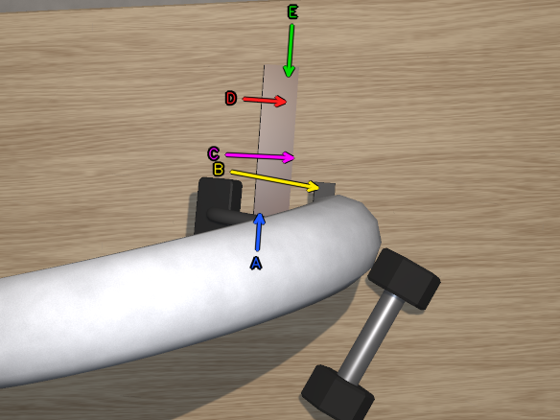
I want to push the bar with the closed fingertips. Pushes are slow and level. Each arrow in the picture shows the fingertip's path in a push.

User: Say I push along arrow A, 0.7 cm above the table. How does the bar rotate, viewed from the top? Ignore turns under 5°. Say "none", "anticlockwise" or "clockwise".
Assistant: none
